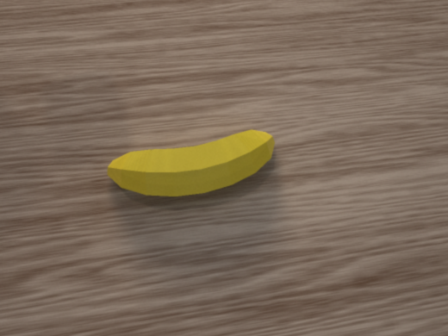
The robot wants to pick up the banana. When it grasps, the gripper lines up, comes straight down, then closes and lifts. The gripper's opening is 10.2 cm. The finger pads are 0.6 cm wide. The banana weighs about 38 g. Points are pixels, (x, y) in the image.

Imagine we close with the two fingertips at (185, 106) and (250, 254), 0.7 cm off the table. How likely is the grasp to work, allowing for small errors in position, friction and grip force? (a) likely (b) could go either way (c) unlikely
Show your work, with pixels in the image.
Way in: clear.
The fingers overlap it by 1.8 cm from their tips.
Width at the pads: 2.8 cm
Once gripped, the pads press on it head-on.
Weight: about 38 g
Center of mass: (197, 165), 0.9 cm horizontally from the middle of where it's gripped
The pads can hold that.
Answer: a
